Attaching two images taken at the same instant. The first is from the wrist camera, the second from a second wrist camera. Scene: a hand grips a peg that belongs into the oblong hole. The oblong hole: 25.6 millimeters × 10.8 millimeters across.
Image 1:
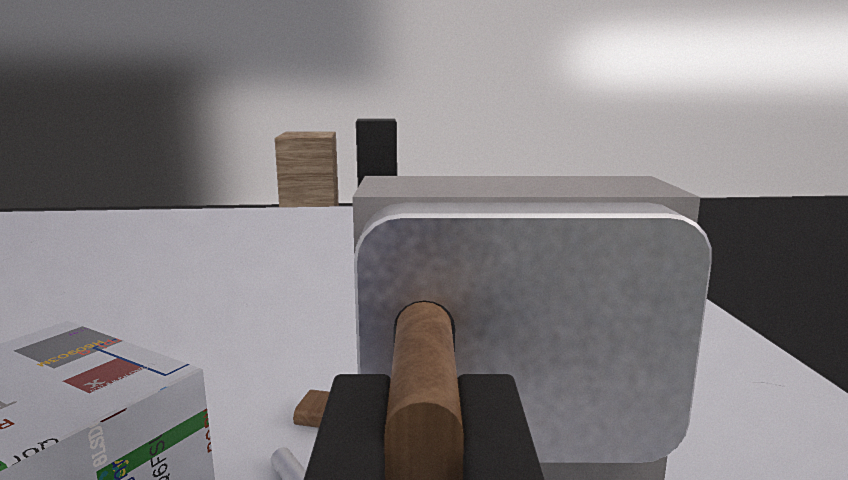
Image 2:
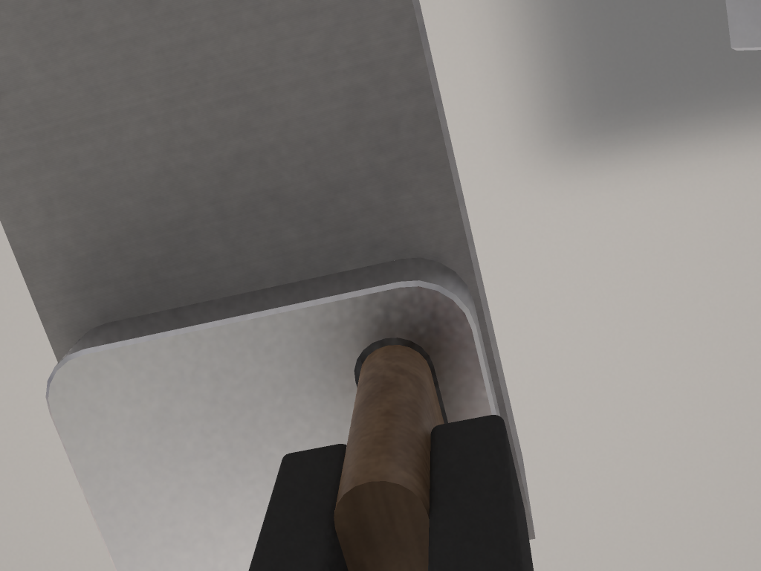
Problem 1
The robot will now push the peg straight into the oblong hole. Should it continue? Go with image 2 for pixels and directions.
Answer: Yes. It's lined up and straight, so slide it straight in.

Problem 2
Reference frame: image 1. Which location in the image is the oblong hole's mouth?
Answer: [424, 368]

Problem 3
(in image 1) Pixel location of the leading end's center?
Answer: [424, 366]

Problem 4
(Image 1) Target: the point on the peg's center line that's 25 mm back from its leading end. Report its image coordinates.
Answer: [423, 453]

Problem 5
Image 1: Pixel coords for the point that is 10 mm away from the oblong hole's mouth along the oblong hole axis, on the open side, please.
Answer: [424, 397]

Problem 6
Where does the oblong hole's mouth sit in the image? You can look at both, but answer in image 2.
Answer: [407, 422]

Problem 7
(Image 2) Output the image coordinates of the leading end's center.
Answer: [408, 425]

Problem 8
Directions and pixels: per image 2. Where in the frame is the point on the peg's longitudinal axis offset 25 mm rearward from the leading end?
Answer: [401, 538]

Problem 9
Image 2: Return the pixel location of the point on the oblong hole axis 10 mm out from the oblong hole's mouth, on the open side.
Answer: [404, 462]

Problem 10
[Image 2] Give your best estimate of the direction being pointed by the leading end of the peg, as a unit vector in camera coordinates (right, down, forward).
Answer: [0.06, -0.36, 0.93]

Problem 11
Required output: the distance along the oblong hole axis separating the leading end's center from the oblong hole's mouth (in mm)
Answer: 0.2 mm

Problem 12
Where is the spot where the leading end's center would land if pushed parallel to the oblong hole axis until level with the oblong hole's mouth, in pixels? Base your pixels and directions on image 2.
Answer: [408, 425]

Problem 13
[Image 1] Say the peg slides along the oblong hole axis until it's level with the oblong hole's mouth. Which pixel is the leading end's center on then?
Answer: [424, 366]
